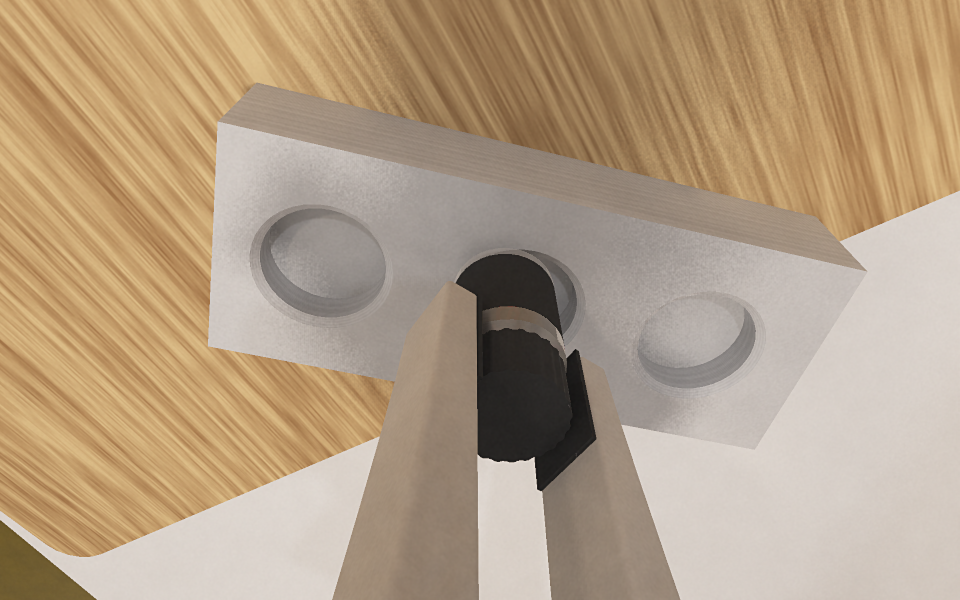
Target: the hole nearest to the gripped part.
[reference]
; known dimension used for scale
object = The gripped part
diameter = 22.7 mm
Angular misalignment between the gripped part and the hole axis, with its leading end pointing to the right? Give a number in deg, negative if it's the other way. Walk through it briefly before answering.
Leading end at (503, 287)
30 mm back along its center line: (507, 370)
If it were straight, that would be at (507, 370)
The difference has a component of 0.0 px to the left
At about 5.26 px/mm, that's 0.0 / 5.26 = 0.0 mm
Its tail end leans asin(0.0 / 30) = 0° that way
Answer: 0

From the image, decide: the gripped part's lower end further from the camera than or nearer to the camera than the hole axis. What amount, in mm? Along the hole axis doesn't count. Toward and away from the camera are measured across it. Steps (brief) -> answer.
Leading end at (503, 287), hole at (516, 310)
Gap along the axis ≈ 1.8 mm
Pushed straight in, it lands at (503, 283)
Its miss has a component of 27.2 px nearer to the camera
Scale that way ≈ 3.64 px/mm
Offset = 27.2 / 3.64 = 7.5 mm
Answer: nearer, 7.5 mm
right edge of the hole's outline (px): (577, 305)
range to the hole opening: 16.2 cm
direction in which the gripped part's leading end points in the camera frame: [0.00, -0.54, 0.84]
